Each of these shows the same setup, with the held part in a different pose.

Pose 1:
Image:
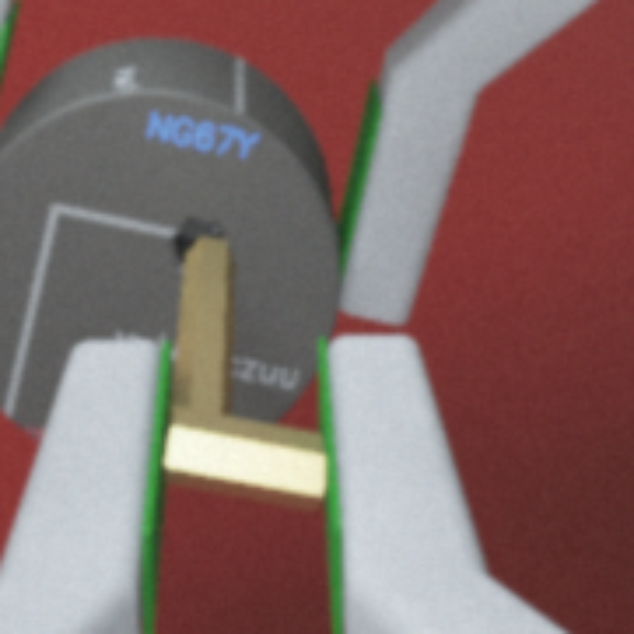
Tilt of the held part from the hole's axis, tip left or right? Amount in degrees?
0°
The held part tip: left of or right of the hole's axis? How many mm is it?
right, 1 mm
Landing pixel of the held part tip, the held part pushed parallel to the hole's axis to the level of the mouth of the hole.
x=211, y=245

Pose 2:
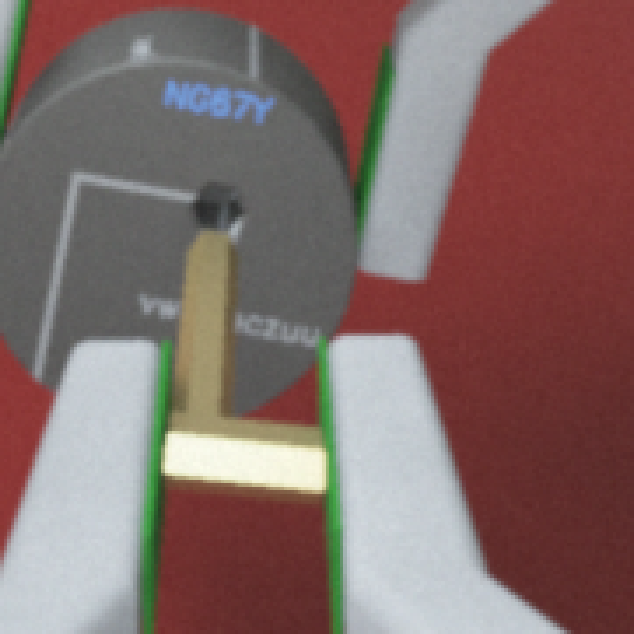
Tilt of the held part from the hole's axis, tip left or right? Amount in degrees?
0°
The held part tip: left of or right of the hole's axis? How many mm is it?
0 mm
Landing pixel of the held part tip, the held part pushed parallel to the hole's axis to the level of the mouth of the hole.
x=215, y=224

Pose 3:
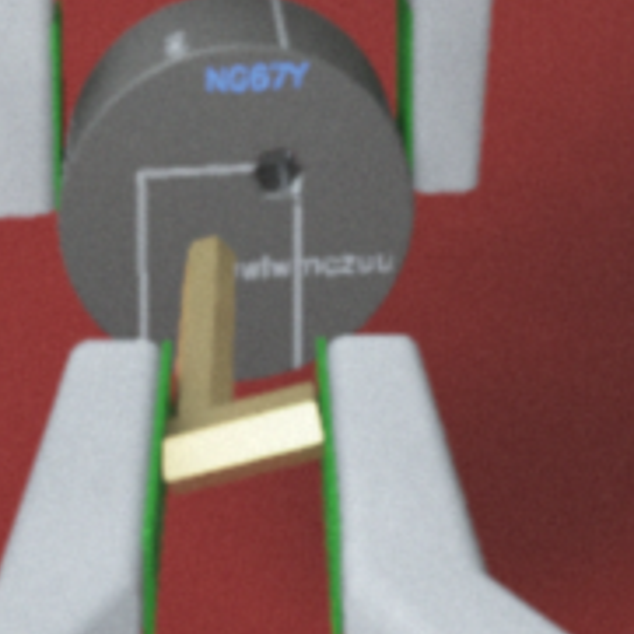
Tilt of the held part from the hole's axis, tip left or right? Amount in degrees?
right, 4°
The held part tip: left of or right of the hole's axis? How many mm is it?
left, 9 mm
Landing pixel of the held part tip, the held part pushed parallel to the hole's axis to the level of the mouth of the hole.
x=205, y=177

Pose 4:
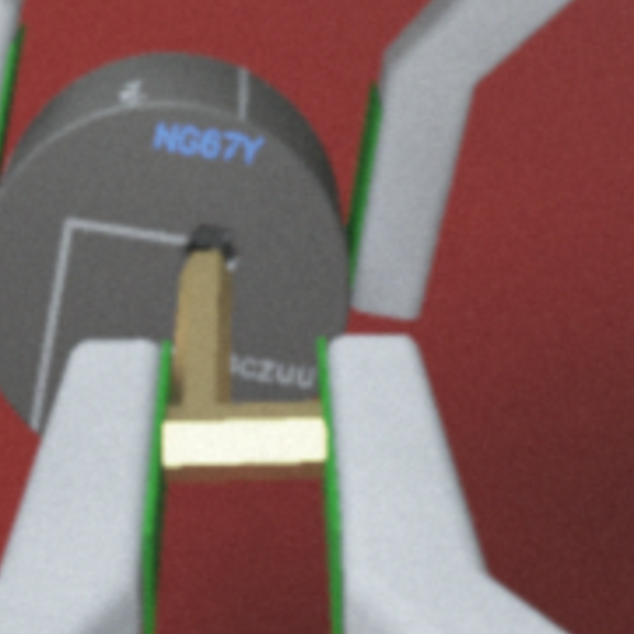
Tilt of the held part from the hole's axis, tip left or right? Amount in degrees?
0°
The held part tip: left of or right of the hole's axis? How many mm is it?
0 mm
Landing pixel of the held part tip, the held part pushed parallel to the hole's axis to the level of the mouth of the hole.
x=208, y=240

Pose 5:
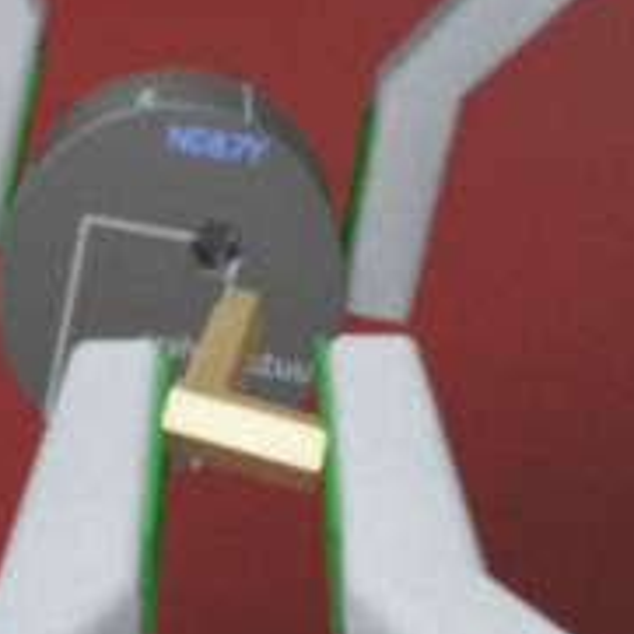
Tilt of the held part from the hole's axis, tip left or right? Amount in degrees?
right, 7°
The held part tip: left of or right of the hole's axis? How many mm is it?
right, 3 mm
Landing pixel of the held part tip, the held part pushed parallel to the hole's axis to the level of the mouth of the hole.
x=239, y=237

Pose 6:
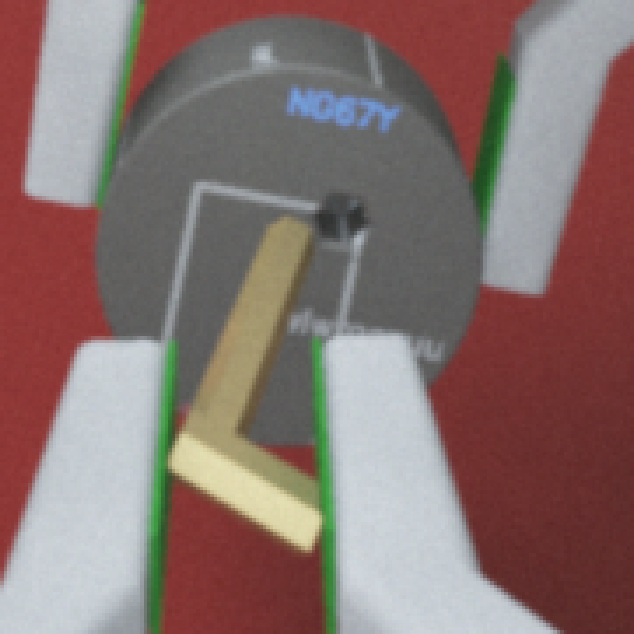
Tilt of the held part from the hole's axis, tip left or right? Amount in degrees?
right, 16°
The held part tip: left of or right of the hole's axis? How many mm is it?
left, 6 mm
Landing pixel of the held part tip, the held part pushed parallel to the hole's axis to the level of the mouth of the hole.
x=291, y=217

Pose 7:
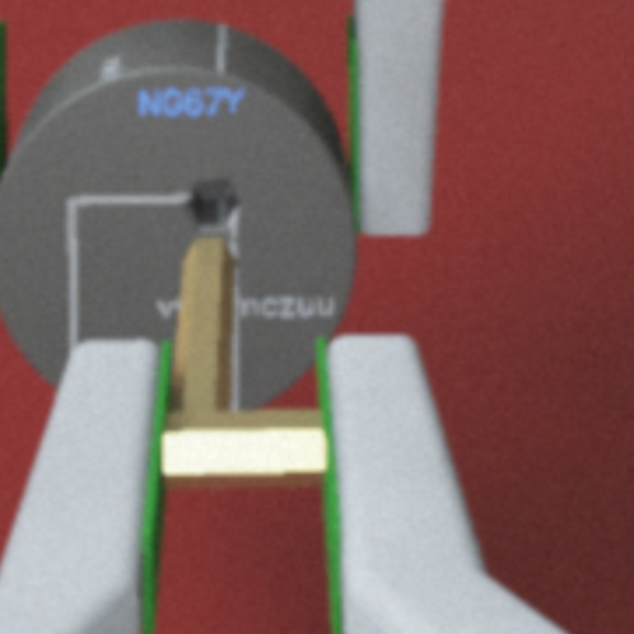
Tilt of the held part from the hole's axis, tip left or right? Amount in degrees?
0°
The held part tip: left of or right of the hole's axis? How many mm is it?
0 mm
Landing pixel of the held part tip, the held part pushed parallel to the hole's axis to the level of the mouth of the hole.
x=213, y=206

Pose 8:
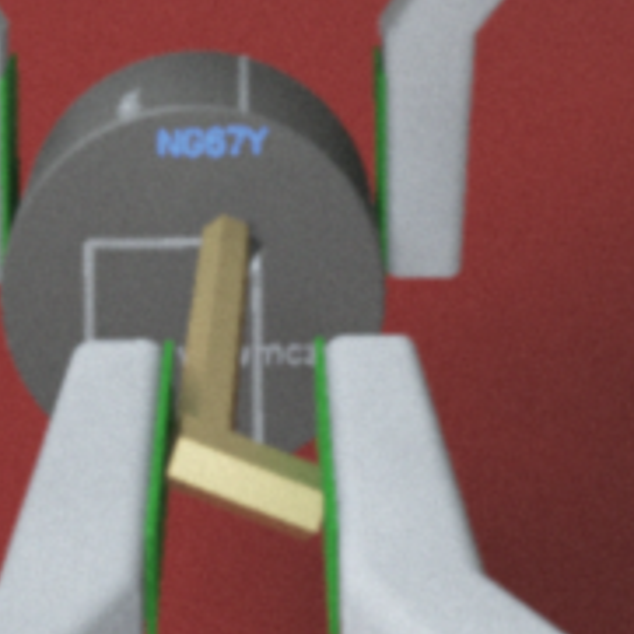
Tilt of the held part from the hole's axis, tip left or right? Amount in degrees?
right, 3°
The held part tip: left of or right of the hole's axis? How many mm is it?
left, 1 mm
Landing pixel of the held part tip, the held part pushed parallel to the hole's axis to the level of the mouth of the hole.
x=228, y=215
